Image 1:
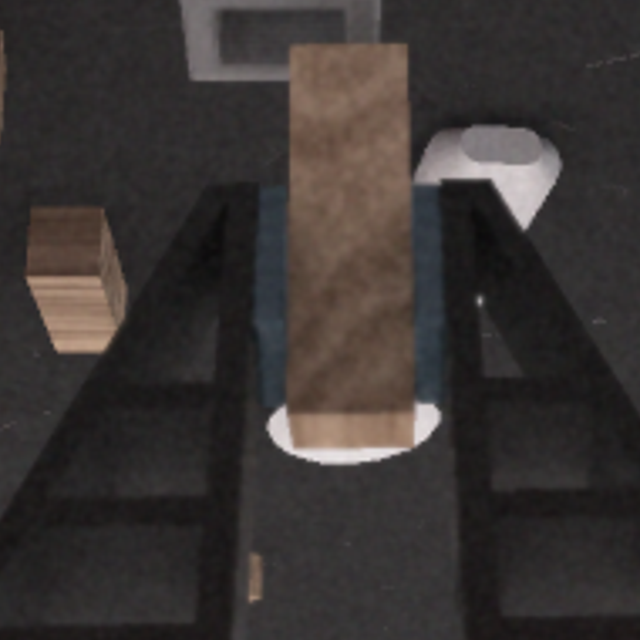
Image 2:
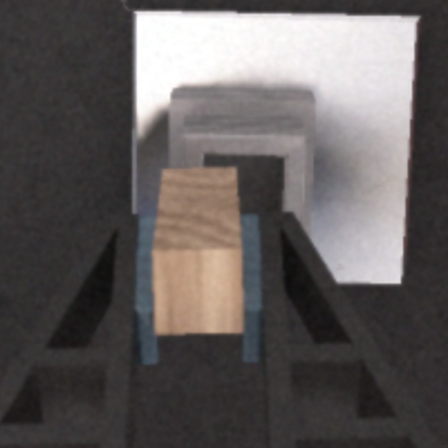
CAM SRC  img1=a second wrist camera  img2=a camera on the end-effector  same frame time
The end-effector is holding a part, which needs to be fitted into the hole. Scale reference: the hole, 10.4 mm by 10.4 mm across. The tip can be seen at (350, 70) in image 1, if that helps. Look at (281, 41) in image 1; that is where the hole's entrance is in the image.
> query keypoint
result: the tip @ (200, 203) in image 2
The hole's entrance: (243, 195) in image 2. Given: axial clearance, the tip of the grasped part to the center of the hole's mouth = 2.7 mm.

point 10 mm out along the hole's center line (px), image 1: (280, 154)
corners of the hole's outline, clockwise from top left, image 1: (214, 10), (347, 10), (345, 69), (220, 69)
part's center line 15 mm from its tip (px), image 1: (351, 245)
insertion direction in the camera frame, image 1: [-0.01, -0.88, 0.48]
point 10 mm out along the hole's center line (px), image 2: (245, 220)
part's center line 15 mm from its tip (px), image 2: (199, 244)
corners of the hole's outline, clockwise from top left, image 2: (203, 155), (285, 156), (282, 235), (201, 233)
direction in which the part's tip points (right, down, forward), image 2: [-0.01, -0.22, 0.97]
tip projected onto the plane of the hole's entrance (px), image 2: (200, 196)
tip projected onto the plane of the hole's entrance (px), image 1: (349, 39)
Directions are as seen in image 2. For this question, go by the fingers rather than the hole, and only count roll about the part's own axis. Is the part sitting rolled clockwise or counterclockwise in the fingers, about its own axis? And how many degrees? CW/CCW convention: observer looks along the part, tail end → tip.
0°
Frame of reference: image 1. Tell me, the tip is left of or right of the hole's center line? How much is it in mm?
5 mm right
